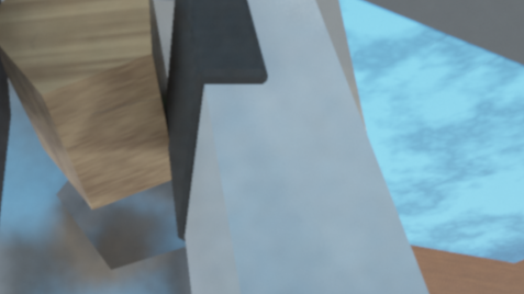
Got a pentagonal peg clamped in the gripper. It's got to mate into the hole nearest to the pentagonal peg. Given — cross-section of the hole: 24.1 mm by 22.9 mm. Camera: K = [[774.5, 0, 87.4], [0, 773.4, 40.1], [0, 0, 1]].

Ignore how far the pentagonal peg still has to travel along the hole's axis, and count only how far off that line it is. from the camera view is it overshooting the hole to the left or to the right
to the left
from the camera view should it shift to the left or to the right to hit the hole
to the right
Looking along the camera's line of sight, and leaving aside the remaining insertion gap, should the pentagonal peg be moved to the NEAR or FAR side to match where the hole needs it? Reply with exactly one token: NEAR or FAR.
NEAR
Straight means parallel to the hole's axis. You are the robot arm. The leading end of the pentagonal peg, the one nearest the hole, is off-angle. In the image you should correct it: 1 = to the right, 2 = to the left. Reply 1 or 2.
2
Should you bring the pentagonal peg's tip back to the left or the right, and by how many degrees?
The left, 8°
